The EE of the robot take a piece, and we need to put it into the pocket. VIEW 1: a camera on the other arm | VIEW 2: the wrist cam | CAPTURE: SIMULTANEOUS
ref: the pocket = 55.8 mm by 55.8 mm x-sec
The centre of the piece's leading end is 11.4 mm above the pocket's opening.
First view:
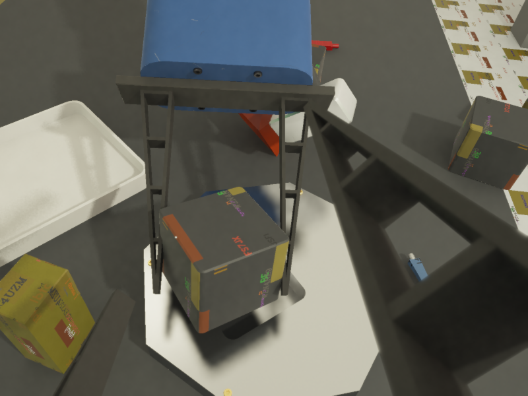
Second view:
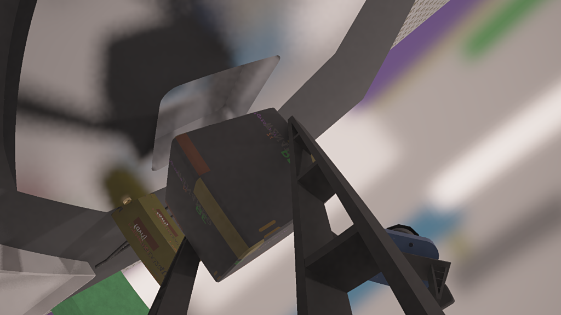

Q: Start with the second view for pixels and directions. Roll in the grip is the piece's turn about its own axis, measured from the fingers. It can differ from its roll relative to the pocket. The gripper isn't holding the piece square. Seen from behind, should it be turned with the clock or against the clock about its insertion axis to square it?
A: It should be turned with the clock.
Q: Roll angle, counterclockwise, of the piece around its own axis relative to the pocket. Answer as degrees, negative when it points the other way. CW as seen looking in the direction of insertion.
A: -2
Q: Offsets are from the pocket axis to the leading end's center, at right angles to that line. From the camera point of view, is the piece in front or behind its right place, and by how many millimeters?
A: Behind, 14.3 mm
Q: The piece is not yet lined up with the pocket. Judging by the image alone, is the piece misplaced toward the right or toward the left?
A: Toward the left
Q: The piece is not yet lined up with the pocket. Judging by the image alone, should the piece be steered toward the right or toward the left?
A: Toward the right
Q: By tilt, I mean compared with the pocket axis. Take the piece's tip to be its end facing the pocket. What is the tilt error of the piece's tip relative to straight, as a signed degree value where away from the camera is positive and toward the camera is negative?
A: +11°
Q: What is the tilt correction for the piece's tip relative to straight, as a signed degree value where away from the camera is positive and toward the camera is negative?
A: -11°
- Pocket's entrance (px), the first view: (245, 282)
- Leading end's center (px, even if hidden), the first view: (219, 284)
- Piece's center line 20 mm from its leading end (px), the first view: (221, 260)
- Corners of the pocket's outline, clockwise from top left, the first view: (182, 269), (258, 231), (309, 294), (229, 343)
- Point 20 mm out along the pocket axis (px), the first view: (246, 263)
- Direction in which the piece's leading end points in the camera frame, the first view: [-0.10, 0.79, 0.61]
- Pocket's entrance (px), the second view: (212, 114)
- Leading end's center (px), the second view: (215, 156)
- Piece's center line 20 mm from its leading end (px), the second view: (240, 190)
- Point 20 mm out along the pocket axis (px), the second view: (241, 151)
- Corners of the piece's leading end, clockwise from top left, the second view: (173, 136), (273, 106), (242, 168), (165, 201)
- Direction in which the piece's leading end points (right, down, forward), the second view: [-0.60, -0.75, 0.28]
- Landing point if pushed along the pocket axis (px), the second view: (201, 137)
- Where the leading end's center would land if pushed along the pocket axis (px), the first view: (219, 294)
